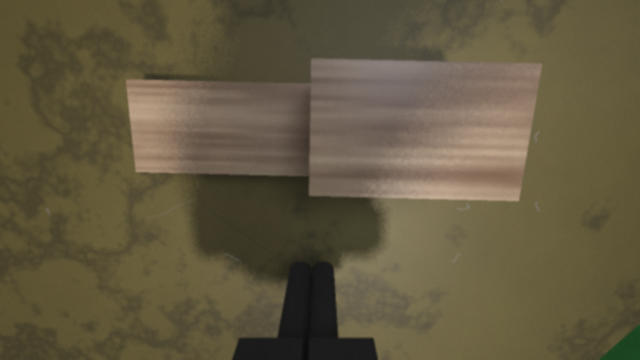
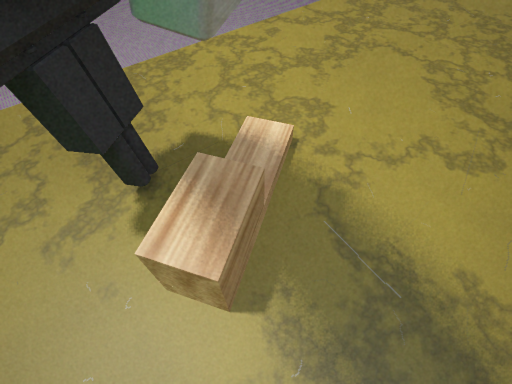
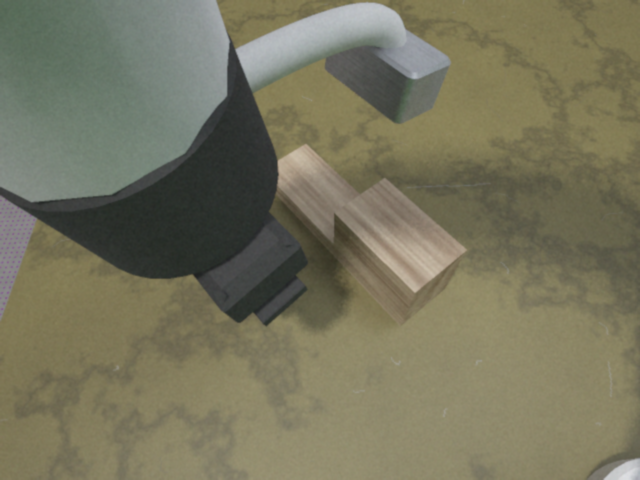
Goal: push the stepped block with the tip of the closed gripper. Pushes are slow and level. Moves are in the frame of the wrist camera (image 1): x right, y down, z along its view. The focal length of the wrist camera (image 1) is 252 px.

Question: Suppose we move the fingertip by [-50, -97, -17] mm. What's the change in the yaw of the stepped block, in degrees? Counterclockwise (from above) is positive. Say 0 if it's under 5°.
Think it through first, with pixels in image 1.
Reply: The push goes from [312, 277] to [197, 73].
In image 1, it goes mostly up.
The center of mass is at [344, 132].
The push's line passes left of the center of mass.
Pushing up, left of the center of mass, turns it clockwise.
Answer: -33
